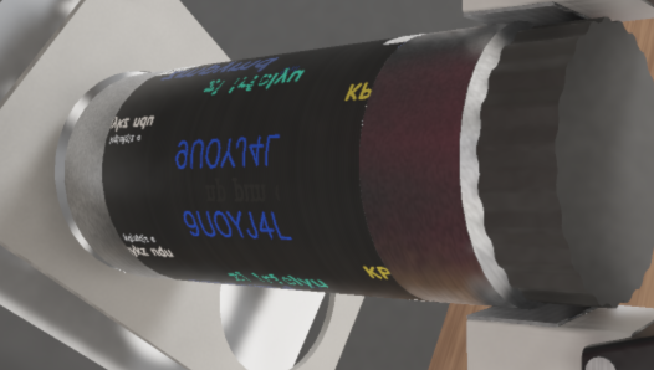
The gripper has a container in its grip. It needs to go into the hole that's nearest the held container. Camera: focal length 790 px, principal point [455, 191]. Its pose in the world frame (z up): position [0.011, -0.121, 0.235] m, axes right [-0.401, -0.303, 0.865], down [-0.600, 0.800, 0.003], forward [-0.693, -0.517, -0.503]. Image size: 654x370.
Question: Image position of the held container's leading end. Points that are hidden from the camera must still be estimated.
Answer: [156, 175]
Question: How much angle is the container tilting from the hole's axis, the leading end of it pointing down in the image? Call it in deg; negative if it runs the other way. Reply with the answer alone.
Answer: 1
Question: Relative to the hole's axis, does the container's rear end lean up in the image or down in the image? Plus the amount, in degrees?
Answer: 1 degree up
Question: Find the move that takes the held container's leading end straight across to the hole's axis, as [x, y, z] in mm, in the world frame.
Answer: [-0.9, -1.7, 0.0]
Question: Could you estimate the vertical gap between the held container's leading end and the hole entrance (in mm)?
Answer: 4.4
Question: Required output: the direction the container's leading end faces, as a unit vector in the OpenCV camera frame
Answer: [-0.84, 0.01, 0.54]
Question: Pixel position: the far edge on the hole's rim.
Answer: [226, 171]
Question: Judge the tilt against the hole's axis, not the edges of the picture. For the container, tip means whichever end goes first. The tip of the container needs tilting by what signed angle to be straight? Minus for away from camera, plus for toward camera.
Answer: +3°
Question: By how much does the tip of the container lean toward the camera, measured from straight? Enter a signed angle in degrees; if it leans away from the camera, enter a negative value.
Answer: -3°
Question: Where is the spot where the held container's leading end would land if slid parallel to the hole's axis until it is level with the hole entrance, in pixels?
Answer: [143, 176]
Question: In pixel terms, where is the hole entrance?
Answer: [150, 172]
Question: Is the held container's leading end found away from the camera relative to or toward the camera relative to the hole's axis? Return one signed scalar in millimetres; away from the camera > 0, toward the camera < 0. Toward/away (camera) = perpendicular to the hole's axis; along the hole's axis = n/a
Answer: -1.8
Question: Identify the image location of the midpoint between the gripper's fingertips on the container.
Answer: [498, 166]
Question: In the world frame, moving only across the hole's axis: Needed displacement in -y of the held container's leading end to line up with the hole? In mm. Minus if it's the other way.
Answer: 1.7
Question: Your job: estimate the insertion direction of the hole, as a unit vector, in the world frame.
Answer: [0.00, 0.00, -1.00]
